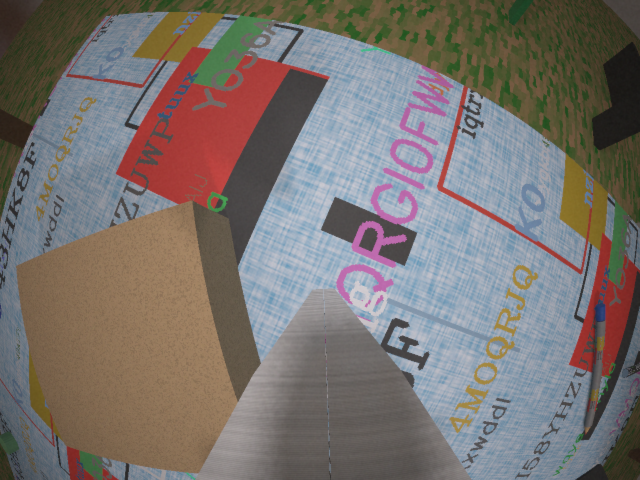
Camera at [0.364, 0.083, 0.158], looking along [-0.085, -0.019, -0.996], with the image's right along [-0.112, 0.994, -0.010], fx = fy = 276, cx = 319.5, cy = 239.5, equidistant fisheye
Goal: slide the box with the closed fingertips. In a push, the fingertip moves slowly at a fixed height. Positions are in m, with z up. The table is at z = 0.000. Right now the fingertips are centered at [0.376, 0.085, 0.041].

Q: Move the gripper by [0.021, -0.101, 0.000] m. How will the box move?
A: It slides, and turns counterclockwise by about 10° (seen from above).

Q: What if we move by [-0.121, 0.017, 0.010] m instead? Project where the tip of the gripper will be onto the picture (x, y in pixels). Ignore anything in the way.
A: [382, 51]

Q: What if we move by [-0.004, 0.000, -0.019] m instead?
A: [324, 282]

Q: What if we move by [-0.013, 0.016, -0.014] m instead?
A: [360, 268]
